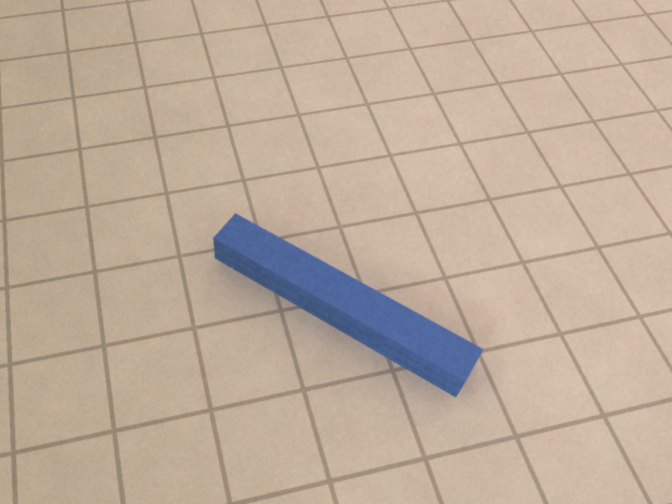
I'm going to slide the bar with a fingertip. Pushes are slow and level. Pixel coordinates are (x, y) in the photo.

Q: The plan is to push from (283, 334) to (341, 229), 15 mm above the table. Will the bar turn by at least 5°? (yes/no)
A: yes
